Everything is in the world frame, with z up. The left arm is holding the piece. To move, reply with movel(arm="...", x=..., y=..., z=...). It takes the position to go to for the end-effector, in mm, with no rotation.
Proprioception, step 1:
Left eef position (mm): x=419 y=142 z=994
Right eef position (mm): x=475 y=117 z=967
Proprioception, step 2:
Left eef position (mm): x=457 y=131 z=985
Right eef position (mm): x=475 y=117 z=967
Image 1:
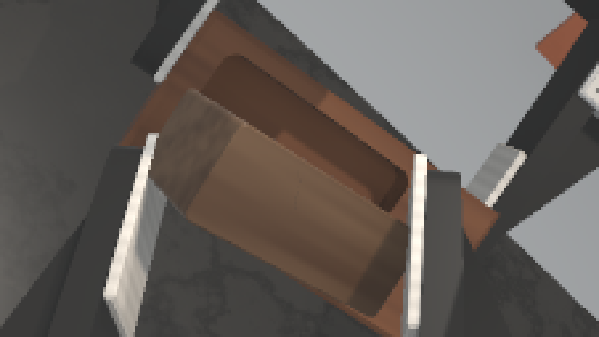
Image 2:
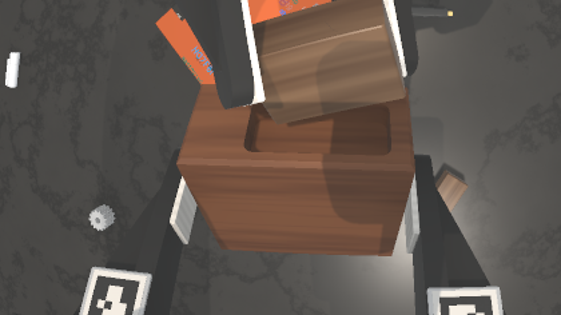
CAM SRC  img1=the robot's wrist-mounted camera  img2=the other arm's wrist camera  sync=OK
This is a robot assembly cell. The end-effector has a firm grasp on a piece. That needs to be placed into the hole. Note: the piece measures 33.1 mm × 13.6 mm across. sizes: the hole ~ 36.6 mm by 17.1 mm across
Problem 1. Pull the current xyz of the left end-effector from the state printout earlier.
x=457 y=131 z=985
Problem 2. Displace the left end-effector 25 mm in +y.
movel(arm="left", x=457, y=156, z=985)
